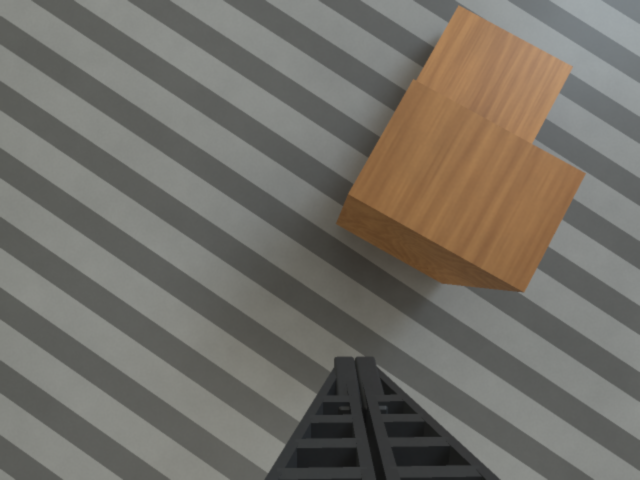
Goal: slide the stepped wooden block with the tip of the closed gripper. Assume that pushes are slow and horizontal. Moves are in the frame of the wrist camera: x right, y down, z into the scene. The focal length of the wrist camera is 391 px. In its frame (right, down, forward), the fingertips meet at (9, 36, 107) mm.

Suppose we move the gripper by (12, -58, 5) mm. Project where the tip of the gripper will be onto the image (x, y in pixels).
(396, 163)

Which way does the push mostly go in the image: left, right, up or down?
up

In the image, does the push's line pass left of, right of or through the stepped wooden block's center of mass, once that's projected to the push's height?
Left of it

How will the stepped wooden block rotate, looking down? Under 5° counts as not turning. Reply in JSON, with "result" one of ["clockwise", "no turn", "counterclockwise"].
{"result": "clockwise"}
